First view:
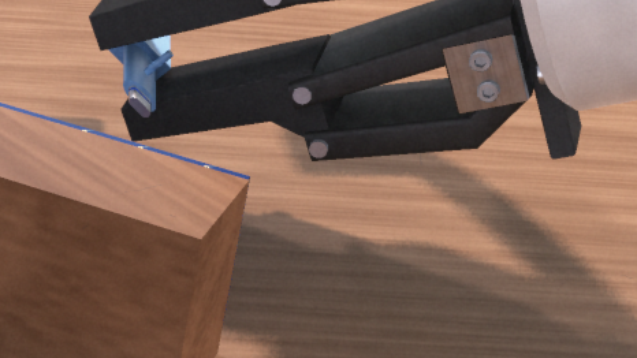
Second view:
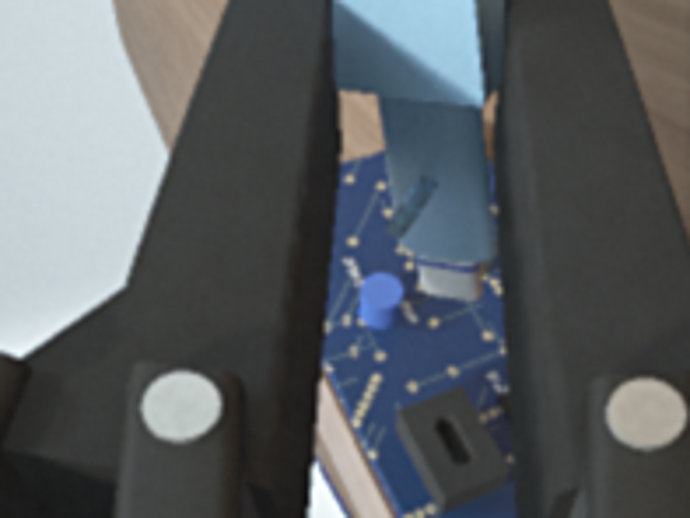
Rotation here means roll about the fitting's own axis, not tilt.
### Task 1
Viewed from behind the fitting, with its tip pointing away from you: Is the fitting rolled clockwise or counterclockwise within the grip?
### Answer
clockwise
